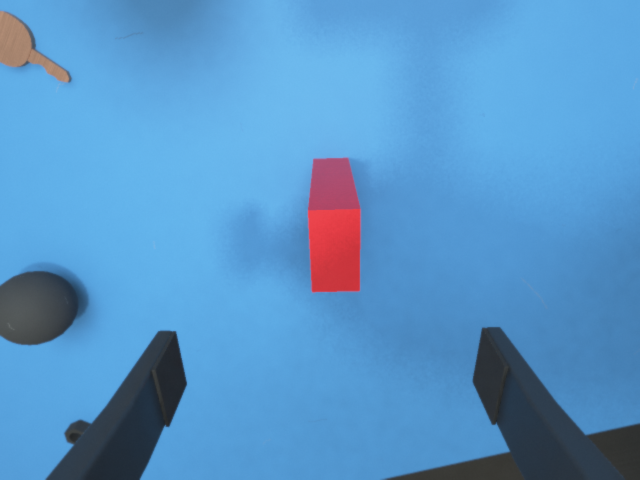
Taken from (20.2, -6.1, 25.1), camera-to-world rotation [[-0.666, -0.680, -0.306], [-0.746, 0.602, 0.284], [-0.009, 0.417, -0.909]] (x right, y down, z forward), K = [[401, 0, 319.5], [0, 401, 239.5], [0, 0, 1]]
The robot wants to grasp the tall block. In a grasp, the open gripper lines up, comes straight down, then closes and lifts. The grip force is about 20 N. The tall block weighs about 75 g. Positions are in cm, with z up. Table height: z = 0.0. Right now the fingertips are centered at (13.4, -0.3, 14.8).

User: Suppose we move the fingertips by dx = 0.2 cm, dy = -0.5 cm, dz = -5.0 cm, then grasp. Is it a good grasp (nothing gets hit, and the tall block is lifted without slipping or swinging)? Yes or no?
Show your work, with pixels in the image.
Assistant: Open fingertips: (223, 270) and (444, 267)
Their height above the table: 9.8 cm
Way in: clear.
Between the pads: nothing. They close 0.5 cm short of it.
Answer: No

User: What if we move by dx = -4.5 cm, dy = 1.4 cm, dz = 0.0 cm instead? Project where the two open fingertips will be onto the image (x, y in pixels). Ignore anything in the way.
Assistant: (250, 449) and (509, 448)

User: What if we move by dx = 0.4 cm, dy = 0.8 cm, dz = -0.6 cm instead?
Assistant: (164, 351) and (444, 348)

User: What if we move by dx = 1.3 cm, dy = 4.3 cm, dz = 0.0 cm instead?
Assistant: (74, 399) and (349, 397)

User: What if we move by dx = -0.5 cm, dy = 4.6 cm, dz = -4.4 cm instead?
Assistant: (157, 351) and (363, 349)

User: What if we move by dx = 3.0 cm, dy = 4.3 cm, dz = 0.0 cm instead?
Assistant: (30, 371) and (316, 368)

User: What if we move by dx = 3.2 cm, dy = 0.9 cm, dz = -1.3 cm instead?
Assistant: (104, 289) and (388, 286)

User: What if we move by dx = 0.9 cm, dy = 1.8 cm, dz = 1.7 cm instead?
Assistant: (102, 411) and (427, 408)
